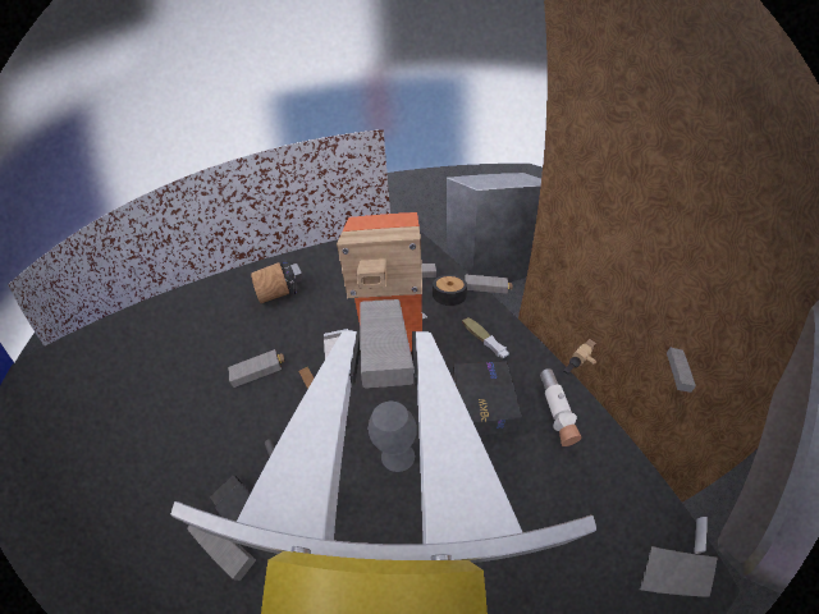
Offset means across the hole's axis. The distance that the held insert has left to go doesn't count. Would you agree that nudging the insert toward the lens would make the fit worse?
No
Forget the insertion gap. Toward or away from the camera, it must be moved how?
Toward the camera
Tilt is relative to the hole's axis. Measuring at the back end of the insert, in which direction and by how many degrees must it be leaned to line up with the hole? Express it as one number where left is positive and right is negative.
+6°
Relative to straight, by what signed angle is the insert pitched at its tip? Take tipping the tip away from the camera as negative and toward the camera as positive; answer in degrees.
-5°
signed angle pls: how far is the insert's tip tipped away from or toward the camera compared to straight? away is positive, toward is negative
+5°
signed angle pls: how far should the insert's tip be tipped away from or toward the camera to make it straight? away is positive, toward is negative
-5°
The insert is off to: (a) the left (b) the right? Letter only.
b
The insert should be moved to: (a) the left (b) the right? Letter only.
a
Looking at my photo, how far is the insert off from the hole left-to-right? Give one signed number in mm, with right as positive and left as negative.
+7 mm
